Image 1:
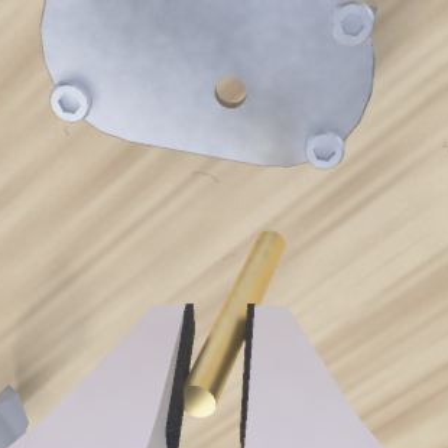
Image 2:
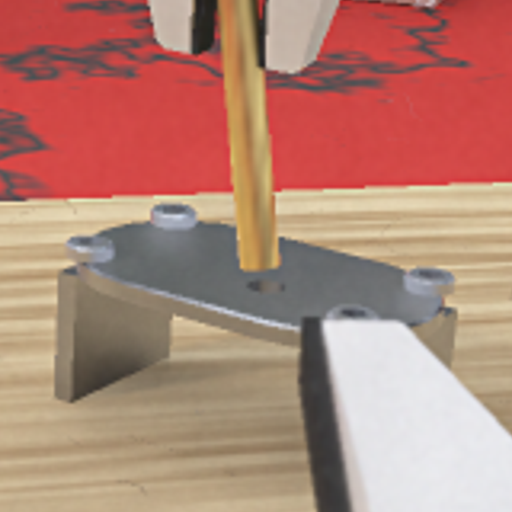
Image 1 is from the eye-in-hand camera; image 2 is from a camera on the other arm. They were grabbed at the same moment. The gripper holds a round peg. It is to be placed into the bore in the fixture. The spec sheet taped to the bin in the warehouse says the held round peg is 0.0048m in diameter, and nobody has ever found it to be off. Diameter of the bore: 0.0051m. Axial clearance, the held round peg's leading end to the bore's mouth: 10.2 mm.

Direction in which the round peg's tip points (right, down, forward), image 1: [0.21, -0.55, 0.81]
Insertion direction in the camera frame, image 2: [-0.04, 0.92, 0.39]
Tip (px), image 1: (270, 243)
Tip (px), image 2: (259, 265)
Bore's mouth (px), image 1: (230, 92)
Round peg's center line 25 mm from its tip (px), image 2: (242, 56)
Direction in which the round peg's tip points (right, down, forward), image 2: [0.10, 0.94, 0.31]
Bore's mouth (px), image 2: (266, 286)
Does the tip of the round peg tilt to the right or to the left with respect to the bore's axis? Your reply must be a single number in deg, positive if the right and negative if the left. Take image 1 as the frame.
10
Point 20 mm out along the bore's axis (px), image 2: (278, 137)
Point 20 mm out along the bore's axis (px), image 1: (218, 141)
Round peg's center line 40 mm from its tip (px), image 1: (201, 391)
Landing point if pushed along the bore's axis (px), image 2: (253, 345)
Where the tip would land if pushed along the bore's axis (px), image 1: (273, 215)
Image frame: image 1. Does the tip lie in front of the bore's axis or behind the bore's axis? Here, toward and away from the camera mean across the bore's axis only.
Behind
